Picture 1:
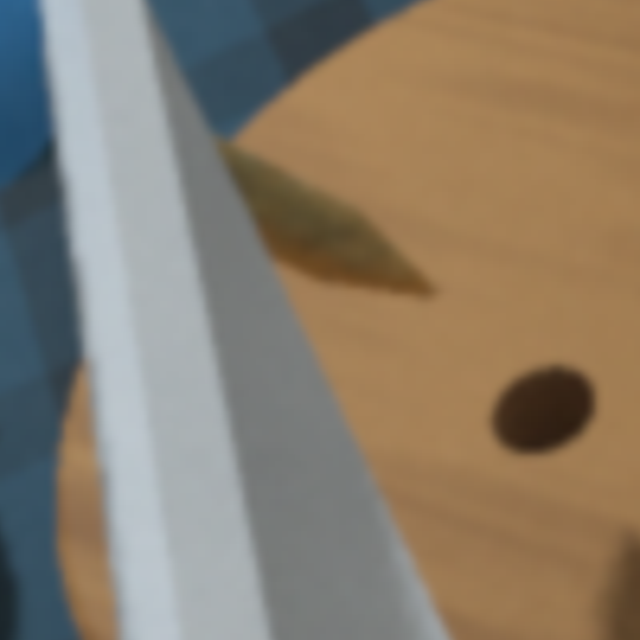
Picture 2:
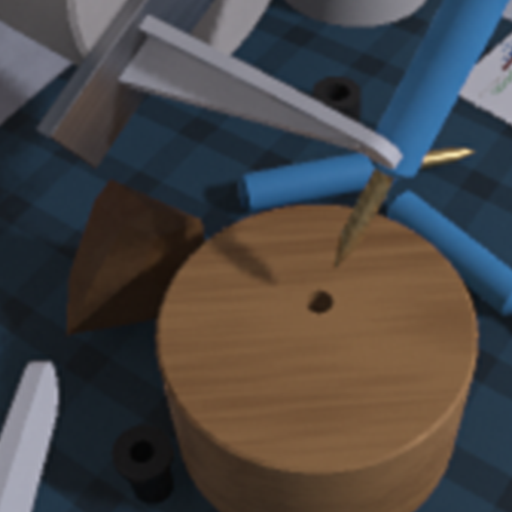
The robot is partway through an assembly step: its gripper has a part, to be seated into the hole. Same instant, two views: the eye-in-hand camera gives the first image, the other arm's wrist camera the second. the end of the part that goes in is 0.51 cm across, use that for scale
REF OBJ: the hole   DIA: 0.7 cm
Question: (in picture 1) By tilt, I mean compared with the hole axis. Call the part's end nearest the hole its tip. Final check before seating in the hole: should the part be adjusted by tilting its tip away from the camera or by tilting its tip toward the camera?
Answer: It should be adjusted by tilting its tip 10° away from the camera.
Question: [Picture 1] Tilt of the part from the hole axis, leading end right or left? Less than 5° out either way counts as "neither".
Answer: right
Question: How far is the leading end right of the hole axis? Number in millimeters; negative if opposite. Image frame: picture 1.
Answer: -3
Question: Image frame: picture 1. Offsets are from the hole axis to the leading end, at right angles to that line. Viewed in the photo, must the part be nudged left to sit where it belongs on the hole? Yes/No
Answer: No
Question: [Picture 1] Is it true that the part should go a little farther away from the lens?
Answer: No
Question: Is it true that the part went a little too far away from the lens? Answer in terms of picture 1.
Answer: Yes
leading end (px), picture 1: (433, 293)
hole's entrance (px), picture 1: (543, 410)
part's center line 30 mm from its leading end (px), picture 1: (27, 88)
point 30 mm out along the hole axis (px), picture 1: (399, 94)
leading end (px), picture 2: (334, 267)
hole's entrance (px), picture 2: (319, 301)
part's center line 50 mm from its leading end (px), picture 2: (432, 82)
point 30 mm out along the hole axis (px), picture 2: (319, 221)
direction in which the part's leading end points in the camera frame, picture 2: [-0.41, 0.75, 0.51]
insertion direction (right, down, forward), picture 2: [0.01, 0.54, 0.84]
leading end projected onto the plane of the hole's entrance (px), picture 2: (334, 297)
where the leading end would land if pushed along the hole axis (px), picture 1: (488, 407)
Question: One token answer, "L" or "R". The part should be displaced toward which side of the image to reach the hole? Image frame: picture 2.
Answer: L
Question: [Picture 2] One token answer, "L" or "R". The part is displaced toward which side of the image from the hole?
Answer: R
